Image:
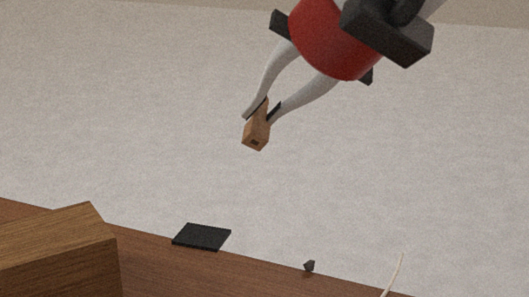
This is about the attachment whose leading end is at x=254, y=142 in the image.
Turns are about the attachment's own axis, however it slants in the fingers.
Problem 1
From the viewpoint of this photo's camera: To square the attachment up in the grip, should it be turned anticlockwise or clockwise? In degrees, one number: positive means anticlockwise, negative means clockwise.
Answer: -2

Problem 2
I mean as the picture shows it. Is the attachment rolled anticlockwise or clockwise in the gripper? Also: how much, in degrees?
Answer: anticlockwise, 2°
